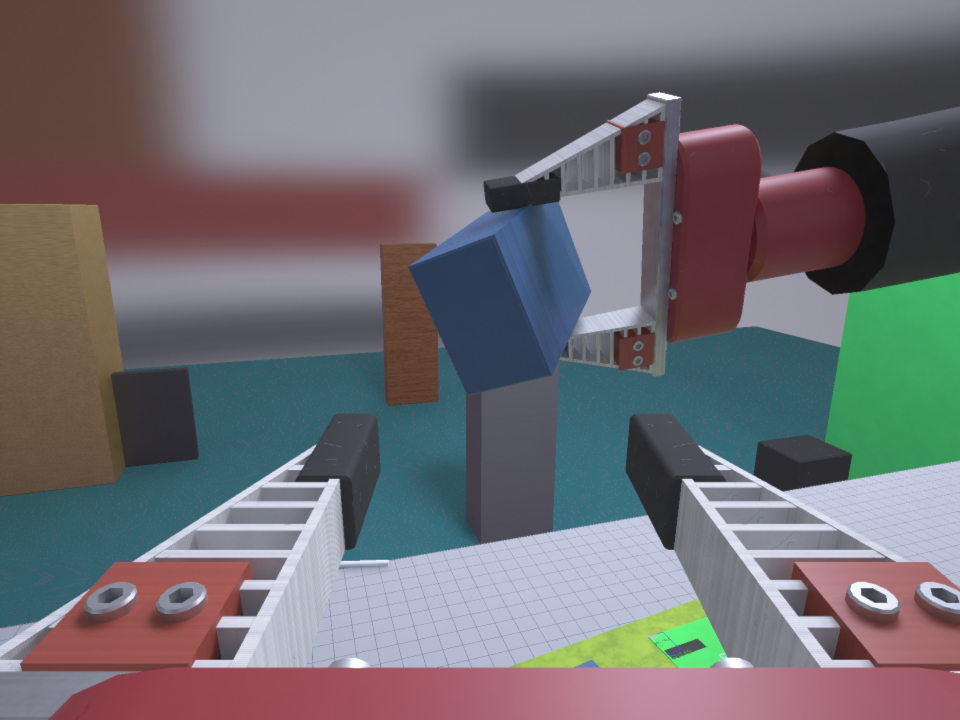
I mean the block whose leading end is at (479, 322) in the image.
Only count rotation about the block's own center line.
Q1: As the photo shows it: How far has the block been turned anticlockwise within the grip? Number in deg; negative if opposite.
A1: 19
